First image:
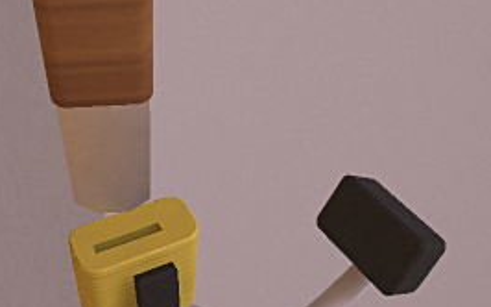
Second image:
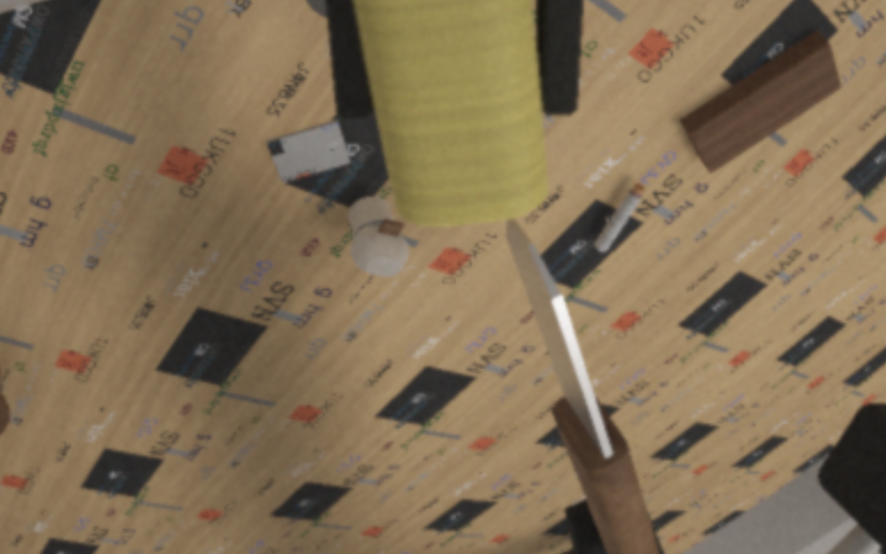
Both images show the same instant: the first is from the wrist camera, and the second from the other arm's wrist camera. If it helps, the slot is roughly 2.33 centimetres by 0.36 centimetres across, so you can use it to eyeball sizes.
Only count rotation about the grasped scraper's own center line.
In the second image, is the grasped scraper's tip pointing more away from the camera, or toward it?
toward
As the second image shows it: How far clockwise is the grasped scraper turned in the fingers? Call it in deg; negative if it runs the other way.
1
